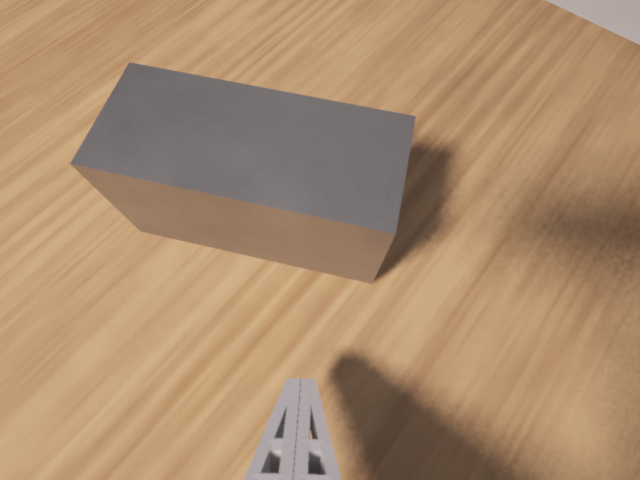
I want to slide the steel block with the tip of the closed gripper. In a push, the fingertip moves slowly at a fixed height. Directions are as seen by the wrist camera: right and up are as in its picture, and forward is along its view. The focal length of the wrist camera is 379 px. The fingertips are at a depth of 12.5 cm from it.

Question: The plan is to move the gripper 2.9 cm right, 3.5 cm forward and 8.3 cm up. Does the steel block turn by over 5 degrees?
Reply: Yes

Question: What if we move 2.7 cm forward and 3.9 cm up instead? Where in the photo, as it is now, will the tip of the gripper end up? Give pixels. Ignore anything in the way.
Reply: (304, 264)

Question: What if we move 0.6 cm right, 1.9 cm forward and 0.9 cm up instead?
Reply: (319, 345)

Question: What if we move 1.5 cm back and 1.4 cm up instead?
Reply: (298, 359)

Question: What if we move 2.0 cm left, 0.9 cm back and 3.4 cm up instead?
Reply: (234, 288)
